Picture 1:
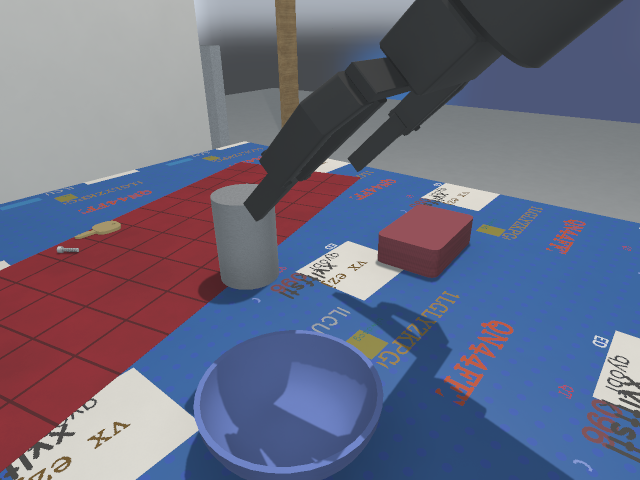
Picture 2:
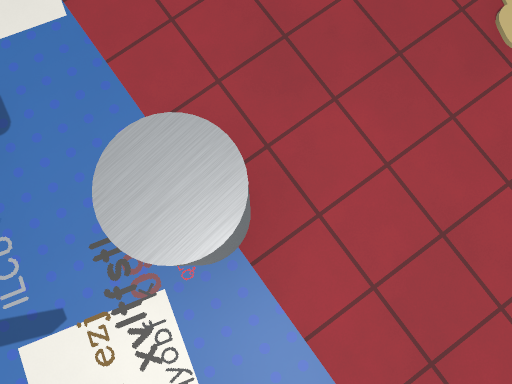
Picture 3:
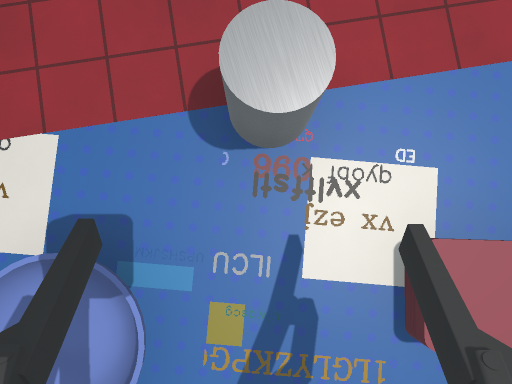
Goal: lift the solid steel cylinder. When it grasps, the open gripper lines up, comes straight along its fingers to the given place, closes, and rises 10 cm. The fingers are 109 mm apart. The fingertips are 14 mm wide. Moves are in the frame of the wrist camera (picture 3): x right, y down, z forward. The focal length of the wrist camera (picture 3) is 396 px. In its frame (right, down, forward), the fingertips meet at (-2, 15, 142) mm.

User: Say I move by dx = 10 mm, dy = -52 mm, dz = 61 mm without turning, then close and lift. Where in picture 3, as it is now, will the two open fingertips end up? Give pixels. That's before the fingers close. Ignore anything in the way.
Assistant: (165, 118) and (378, 122)

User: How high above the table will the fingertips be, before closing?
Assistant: 46 mm

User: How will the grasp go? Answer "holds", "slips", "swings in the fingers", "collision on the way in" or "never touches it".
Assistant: slips

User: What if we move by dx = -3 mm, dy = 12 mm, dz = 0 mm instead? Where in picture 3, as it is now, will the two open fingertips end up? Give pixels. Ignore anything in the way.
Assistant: (88, 266) and (393, 271)

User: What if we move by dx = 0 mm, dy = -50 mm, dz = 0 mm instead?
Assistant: (98, 92) and (402, 98)
